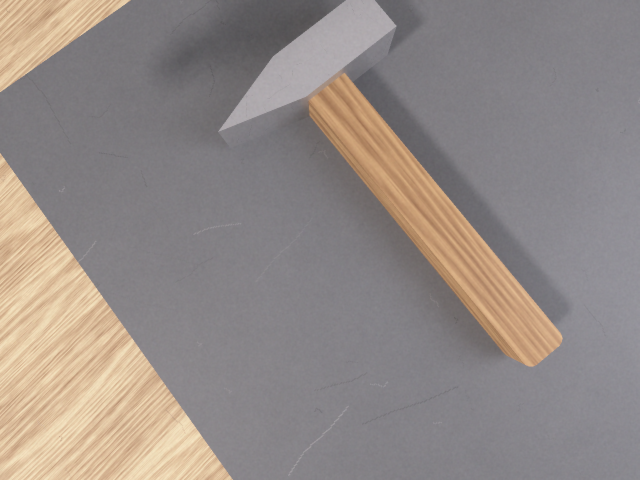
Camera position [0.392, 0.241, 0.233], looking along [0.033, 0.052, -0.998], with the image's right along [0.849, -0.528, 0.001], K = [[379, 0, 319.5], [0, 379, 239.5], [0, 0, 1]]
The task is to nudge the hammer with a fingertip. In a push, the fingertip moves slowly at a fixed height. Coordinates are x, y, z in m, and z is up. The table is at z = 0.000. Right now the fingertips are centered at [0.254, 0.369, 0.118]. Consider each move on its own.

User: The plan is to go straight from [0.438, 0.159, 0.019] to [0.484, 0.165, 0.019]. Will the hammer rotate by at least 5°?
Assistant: Yes.

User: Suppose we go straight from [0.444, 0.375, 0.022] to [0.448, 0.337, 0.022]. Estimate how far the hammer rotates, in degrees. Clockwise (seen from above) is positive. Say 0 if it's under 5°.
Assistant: 0

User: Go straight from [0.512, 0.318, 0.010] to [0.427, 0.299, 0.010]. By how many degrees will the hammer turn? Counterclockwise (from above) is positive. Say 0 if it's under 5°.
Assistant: -44

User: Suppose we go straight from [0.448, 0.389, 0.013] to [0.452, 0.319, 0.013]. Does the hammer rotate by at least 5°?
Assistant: No.
